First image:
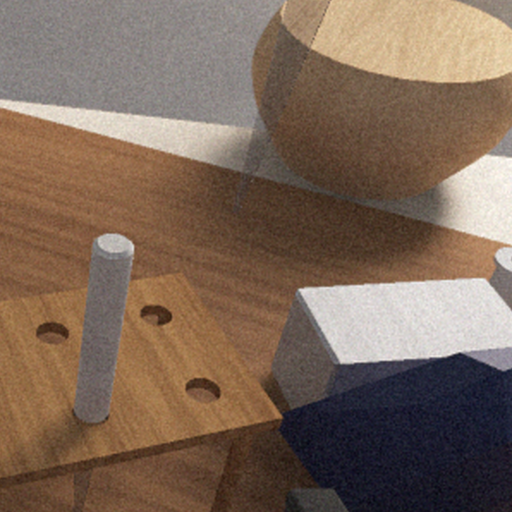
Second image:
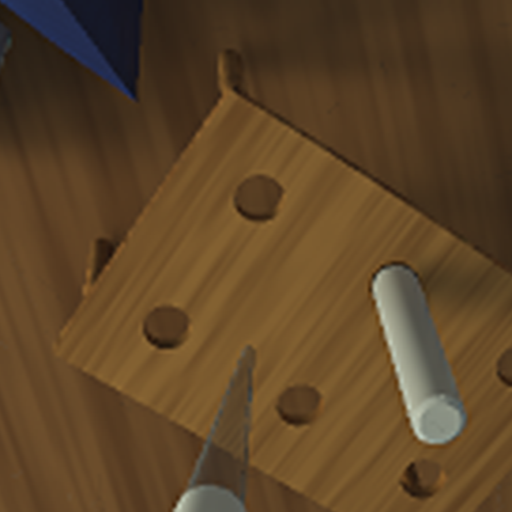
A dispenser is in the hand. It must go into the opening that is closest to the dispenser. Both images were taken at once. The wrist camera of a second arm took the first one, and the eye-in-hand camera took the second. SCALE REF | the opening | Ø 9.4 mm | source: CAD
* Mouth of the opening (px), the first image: [202, 390]
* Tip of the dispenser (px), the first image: [235, 211]
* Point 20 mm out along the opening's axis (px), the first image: [217, 333]
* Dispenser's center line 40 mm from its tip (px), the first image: [297, 32]
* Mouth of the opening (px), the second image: [259, 198]
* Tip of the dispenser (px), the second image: [249, 349]
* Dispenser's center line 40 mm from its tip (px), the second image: [219, 480]
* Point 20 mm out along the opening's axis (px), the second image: [266, 240]
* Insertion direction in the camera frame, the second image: [0.00, -0.57, 0.82]
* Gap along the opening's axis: 50.9 mm
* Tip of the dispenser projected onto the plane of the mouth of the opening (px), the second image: [235, 224]
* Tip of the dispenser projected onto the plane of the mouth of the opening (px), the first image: [195, 372]
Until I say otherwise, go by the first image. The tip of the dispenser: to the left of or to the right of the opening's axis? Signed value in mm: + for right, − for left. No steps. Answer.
-3.0
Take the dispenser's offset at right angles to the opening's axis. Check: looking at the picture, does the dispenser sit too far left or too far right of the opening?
Too far left
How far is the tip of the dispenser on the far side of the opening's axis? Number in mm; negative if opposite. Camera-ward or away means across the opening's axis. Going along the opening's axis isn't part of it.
+5.9
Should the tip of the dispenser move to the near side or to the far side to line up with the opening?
Near side
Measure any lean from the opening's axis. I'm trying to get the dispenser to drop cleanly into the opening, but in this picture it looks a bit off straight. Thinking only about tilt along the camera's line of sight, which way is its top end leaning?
Away from the camera
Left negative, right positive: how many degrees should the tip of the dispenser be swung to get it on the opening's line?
4.8°
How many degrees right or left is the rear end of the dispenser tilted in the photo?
4.8° right.
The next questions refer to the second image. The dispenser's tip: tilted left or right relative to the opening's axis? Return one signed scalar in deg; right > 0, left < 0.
+8.0
